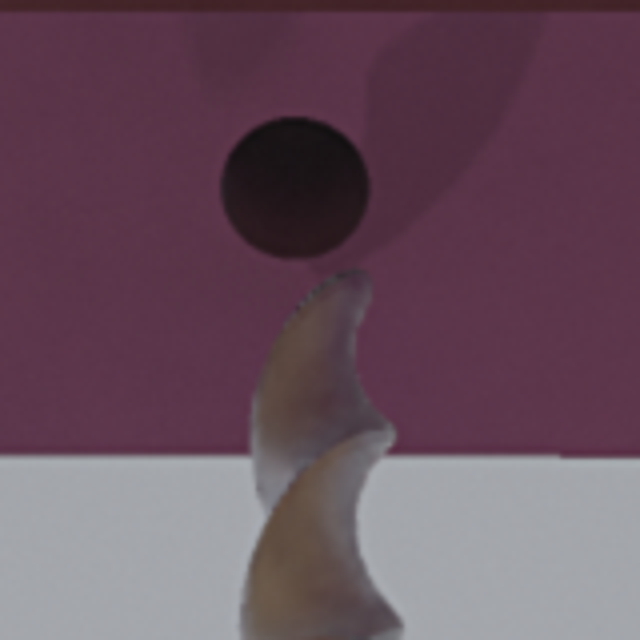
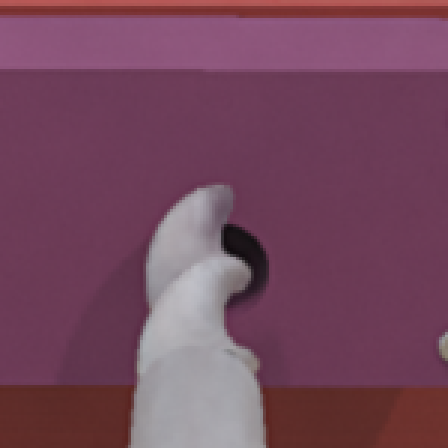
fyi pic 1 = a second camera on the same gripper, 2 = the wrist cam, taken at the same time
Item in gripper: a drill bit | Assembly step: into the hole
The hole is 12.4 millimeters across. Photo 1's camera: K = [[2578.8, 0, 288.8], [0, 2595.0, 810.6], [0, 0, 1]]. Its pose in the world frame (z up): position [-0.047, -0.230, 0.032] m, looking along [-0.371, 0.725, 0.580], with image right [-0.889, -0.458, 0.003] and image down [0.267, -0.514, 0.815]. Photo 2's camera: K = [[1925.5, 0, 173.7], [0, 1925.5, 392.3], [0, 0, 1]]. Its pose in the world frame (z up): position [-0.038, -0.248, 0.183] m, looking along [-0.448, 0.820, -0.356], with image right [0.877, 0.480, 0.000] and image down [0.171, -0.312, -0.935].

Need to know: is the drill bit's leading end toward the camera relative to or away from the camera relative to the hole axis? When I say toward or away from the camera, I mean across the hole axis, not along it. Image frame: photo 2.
Toward

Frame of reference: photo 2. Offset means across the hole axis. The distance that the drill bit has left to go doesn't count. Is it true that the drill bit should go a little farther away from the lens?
Yes

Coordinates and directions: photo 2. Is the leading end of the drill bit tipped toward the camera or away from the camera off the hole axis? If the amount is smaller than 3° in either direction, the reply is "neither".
neither
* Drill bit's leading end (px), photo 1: [323, 320]
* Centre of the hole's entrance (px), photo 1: [294, 189]
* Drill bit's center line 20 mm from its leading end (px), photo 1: [322, 433]
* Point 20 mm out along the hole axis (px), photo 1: [292, 291]
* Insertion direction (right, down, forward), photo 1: [0.01, -0.58, 0.81]
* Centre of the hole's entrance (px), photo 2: [218, 271]
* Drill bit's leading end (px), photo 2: [198, 223]
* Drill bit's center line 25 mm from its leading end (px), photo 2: [198, 289]
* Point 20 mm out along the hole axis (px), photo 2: [219, 325]
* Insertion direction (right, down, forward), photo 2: [0.01, -0.36, 0.93]
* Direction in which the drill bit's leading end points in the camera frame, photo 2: [0.01, -0.36, 0.93]
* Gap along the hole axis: 7.5 mm
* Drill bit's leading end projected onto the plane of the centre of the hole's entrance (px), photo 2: [198, 206]
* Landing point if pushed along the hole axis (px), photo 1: [323, 282]

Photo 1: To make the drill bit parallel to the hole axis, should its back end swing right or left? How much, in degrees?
0°
